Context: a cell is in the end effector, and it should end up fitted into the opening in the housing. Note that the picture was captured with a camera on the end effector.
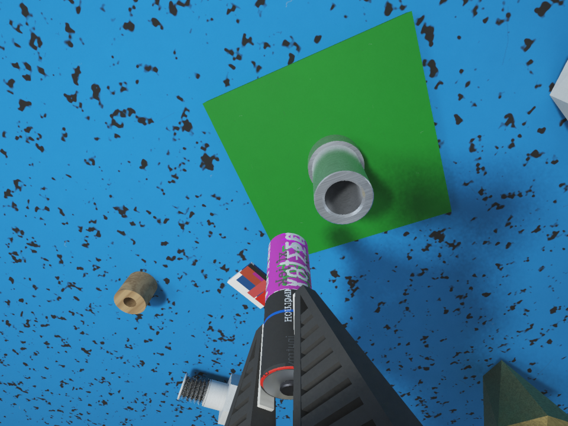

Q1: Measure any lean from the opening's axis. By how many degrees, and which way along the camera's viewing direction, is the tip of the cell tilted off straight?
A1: 6° toward the camera
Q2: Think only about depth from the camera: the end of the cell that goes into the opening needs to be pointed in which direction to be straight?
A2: Away from the camera
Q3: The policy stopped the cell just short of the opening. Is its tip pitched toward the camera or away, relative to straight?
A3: Its tip is pitched toward the camera.
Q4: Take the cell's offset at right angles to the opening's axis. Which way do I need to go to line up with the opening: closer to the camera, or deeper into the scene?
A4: Closer to the camera.
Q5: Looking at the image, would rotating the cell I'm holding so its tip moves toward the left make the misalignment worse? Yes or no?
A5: Yes
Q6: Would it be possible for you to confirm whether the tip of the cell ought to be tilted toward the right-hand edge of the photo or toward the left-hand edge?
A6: It ought to be tilted toward the right-hand edge.
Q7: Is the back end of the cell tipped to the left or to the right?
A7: right
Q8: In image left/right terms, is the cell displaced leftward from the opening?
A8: Yes
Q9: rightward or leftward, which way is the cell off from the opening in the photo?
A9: leftward
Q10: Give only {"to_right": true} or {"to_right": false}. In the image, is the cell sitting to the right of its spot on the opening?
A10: {"to_right": false}
